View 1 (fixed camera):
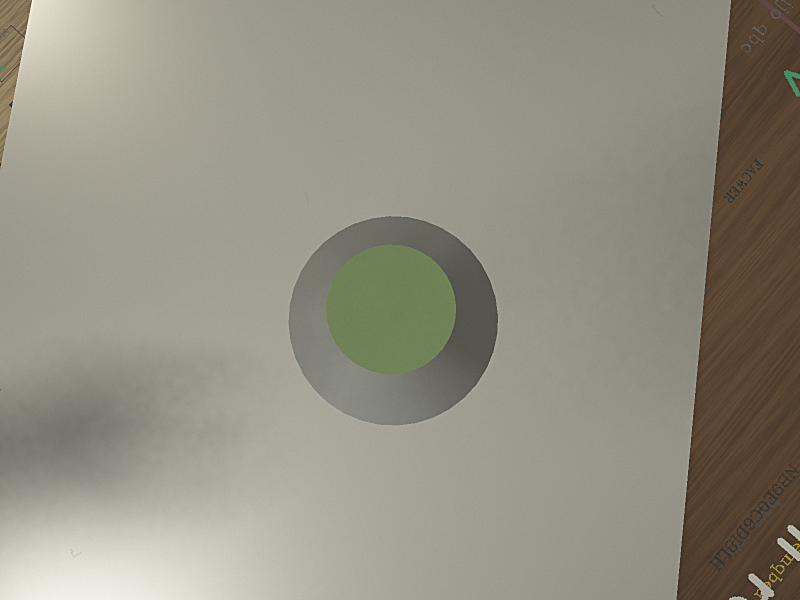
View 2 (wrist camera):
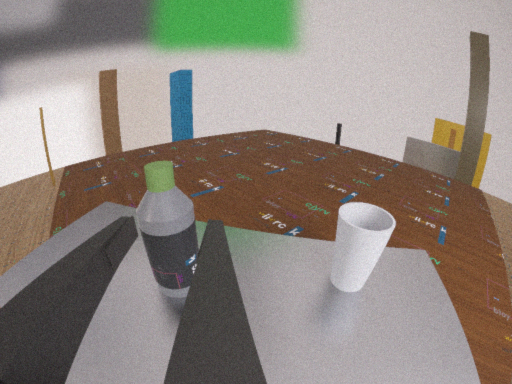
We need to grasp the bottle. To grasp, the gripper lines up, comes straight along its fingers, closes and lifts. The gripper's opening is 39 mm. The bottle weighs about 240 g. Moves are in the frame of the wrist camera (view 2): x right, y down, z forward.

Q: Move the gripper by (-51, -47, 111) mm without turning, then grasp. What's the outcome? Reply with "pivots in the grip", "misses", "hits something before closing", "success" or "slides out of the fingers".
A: success
